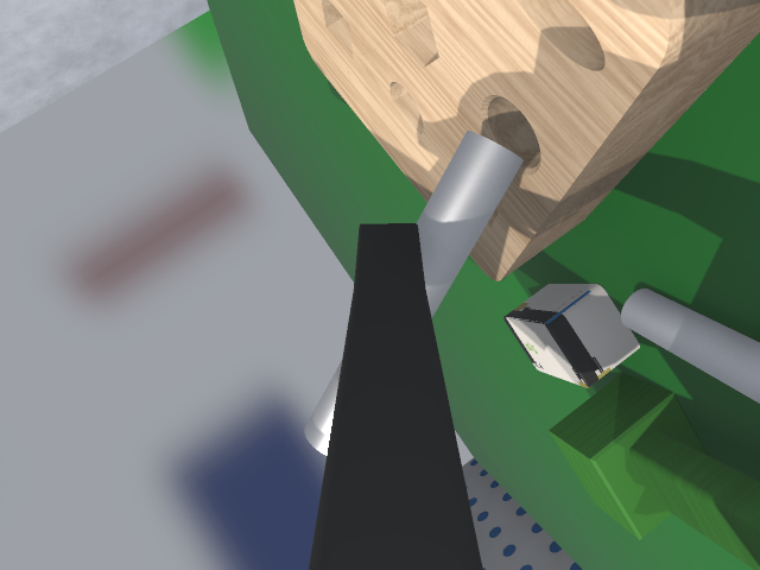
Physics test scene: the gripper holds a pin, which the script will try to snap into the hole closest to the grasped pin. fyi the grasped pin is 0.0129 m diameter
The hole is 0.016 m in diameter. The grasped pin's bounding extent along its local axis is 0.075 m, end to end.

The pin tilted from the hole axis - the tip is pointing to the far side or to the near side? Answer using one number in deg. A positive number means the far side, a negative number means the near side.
-19.7
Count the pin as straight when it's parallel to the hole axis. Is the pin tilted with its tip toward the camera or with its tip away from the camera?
It's tilted 19.7° with its tip toward the camera.
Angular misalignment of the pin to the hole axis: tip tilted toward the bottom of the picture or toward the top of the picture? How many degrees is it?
27.7° up
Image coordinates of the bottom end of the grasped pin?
x=495, y=146
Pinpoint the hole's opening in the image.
x=509, y=136
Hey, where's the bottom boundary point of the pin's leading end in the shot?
x=523, y=161
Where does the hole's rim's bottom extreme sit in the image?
x=530, y=169
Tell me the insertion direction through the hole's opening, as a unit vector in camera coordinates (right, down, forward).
[0.81, -0.57, 0.12]
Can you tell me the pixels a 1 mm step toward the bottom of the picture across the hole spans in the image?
5.0
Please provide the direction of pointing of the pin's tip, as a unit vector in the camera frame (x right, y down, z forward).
[0.46, -0.85, -0.24]
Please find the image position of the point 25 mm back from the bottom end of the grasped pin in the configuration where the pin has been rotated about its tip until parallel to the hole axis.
x=393, y=214
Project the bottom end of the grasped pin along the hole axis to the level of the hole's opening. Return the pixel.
x=509, y=136
